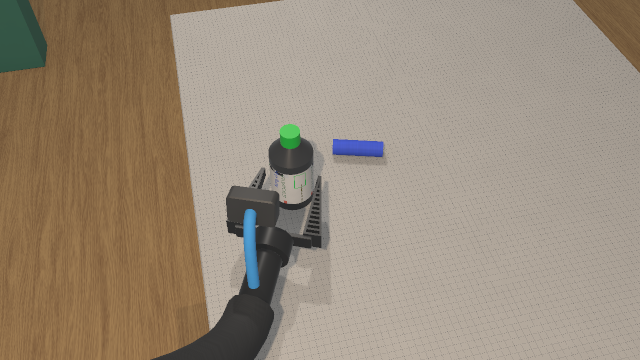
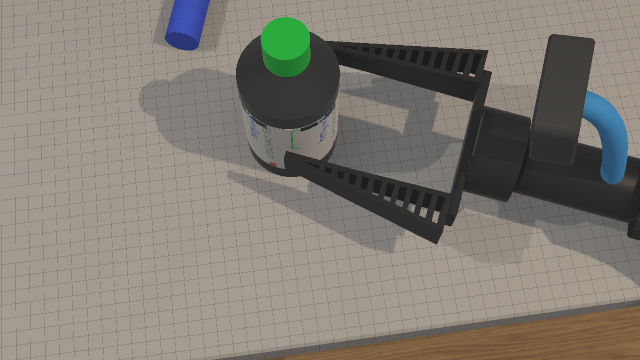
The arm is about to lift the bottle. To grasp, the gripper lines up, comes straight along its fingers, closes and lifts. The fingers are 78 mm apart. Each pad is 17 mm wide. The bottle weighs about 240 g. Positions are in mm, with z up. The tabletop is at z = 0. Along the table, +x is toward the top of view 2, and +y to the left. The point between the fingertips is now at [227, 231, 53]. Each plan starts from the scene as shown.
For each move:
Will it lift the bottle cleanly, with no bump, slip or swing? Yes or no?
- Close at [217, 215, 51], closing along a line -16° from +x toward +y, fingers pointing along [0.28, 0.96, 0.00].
No
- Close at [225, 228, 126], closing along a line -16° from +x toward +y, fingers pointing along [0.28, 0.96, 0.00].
No
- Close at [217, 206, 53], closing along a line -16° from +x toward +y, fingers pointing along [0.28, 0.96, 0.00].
No
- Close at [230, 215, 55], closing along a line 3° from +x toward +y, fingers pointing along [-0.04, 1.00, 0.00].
No
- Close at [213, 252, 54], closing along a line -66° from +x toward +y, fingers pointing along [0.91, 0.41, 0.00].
No
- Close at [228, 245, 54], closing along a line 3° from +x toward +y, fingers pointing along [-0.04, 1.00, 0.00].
Yes
